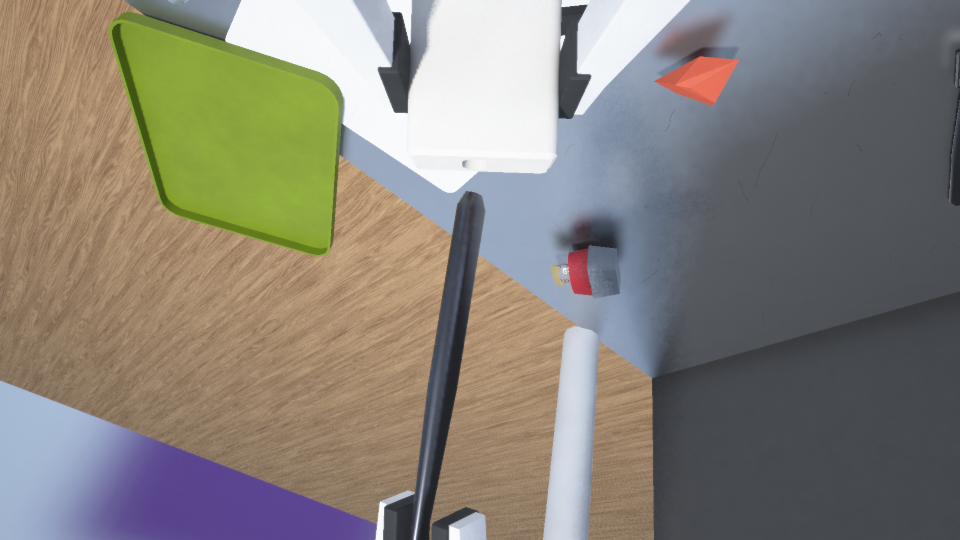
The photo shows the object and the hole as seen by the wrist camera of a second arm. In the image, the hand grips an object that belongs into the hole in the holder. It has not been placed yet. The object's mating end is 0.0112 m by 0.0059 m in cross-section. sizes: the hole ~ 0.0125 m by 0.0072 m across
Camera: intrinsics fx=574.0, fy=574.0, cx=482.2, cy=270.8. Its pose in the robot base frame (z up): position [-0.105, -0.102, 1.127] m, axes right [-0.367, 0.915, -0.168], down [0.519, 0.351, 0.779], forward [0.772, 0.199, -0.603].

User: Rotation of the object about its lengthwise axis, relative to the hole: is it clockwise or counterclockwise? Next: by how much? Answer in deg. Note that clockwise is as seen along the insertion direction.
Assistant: Counterclockwise, 24 degrees
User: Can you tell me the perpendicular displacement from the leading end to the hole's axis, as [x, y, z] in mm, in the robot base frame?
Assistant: [-4.4, -0.9, 3.2]
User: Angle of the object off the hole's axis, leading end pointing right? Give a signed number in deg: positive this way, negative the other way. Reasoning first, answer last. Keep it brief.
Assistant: Leading end at (473, 193)
50 mm back along its center line: (445, 371)
If it were straight, that would be at (467, 373)
The difference has a component of 22.9 px left
At about 3.62 px/mm, that's 22.9 / 3.62 = 6.3 mm
Its back end leans asin(6.3 / 50) = 7° that way, so its leading end points right
Answer: 7
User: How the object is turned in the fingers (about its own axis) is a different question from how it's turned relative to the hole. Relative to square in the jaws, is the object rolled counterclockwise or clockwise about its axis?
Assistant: Clockwise
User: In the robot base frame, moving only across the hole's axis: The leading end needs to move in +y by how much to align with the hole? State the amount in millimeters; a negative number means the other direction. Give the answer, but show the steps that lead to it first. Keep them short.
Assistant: Move right ≈ 0.2 mm, along [-0.33, 0.93, -0.15]
Move away from the camera ≈ -5.5 mm, along [0.79, 0.19, -0.58]
y: 0.2 × 0.93 + -5.5 × 0.19 = -0.9 mm
Answer: -0.9
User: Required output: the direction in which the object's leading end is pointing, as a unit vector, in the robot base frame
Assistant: [-0.55, -0.20, -0.81]
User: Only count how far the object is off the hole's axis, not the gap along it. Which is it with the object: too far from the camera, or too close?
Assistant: Too far from the camera, 5.5 mm.
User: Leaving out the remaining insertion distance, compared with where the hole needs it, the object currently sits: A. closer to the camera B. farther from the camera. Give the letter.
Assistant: B
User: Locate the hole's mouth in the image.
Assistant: (475, 164)
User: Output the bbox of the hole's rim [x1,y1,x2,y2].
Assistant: [461, 159, 488, 169]
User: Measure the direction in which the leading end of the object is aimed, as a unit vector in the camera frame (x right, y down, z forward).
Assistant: [0.16, -0.99, 0.03]
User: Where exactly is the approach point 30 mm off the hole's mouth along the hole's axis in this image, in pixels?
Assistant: (471, 275)
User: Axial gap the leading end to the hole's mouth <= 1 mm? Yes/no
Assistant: No
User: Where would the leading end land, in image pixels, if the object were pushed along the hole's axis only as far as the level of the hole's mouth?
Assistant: (474, 168)
